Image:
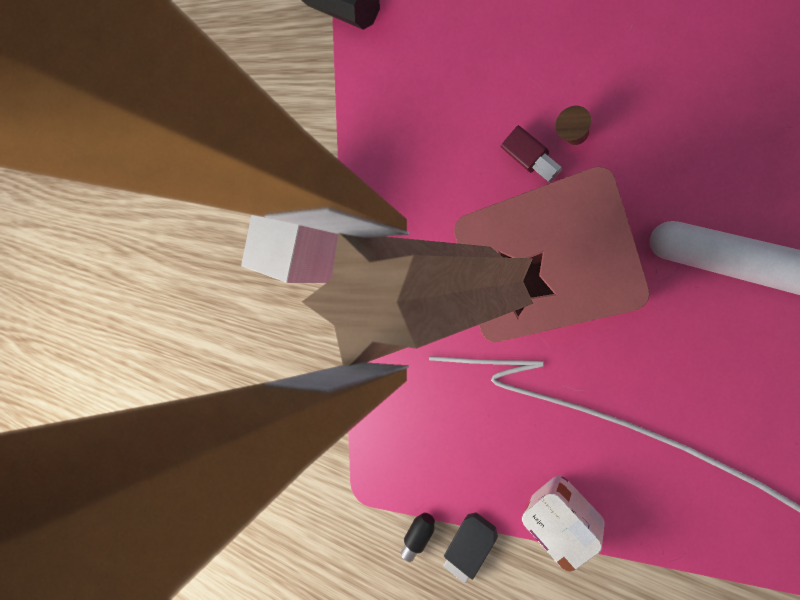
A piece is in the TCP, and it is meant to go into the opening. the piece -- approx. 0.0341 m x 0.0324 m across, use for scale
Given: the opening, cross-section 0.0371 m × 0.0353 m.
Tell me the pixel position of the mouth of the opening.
(519, 281)
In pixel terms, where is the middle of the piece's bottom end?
(502, 281)
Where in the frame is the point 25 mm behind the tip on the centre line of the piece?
(486, 283)
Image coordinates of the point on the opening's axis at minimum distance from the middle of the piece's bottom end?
(503, 281)
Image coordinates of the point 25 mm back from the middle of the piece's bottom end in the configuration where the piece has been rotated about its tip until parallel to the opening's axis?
(487, 281)
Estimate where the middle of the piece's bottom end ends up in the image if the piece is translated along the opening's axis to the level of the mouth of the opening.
(518, 281)
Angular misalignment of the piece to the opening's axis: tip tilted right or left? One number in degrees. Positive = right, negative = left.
1
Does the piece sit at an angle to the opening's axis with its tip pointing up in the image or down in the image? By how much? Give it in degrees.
2° up
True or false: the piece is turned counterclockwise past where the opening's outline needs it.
False
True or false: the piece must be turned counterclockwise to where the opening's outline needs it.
True
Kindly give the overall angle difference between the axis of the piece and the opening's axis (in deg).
2
